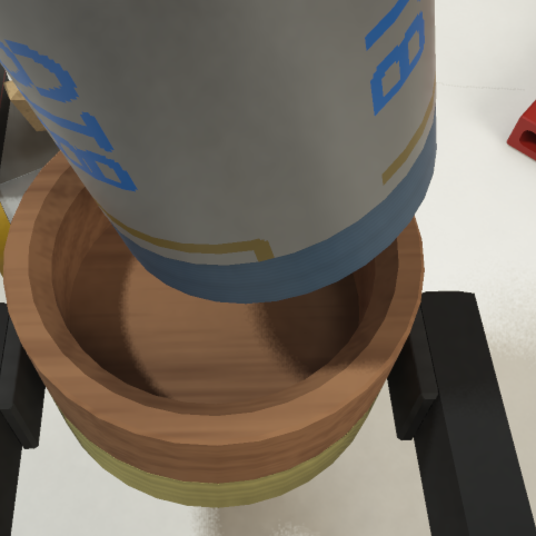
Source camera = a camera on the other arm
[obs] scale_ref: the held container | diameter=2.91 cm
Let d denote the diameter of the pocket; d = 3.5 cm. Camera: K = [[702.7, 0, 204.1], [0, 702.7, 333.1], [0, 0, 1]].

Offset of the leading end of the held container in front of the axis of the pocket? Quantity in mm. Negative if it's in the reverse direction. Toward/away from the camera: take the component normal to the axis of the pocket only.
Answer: 0.0
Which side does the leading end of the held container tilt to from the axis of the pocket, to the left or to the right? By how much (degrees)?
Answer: Right, 16°
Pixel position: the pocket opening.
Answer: (212, 242)
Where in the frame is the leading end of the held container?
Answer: (270, 177)
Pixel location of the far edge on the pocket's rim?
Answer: (218, 120)
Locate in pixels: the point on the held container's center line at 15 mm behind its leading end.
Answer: (227, 46)
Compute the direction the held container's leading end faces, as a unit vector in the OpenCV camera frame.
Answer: [0.29, 0.46, 0.84]
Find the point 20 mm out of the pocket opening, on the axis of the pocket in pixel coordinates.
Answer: (208, 99)
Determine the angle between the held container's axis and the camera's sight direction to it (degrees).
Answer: 42°
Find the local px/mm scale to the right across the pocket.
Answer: 9.4
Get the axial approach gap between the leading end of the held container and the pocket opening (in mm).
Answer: 10.8 mm
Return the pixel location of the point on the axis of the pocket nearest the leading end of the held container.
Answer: (210, 175)
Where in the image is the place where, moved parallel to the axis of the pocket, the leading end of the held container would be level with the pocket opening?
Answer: (264, 244)
